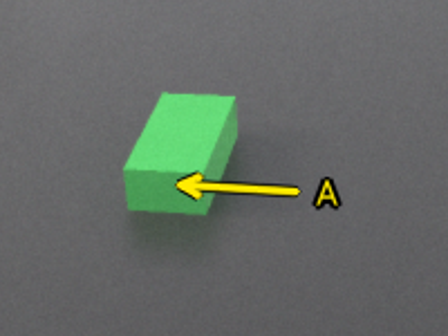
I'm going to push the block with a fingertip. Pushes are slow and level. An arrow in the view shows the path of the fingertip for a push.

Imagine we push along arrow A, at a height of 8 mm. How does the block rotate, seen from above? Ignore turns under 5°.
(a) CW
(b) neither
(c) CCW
a

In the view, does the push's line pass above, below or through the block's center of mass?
Below it

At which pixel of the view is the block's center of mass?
[183, 151]

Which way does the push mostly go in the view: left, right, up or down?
left
